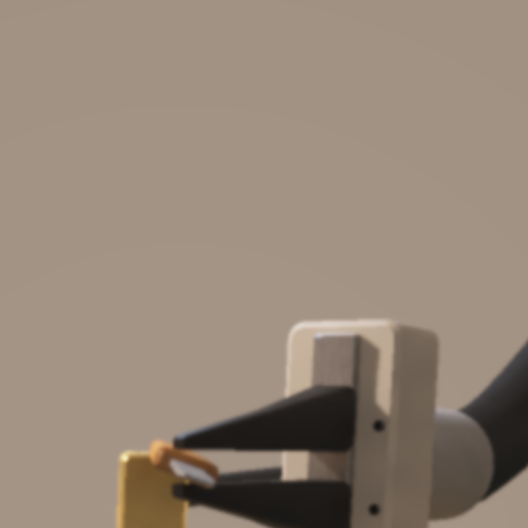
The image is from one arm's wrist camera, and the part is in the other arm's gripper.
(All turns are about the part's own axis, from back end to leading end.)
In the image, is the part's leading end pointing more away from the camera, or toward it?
Toward
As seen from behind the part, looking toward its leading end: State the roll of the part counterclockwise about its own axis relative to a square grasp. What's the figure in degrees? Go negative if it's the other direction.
18
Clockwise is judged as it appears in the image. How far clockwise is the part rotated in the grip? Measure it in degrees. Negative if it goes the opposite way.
18
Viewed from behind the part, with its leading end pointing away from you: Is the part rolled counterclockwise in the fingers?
Yes
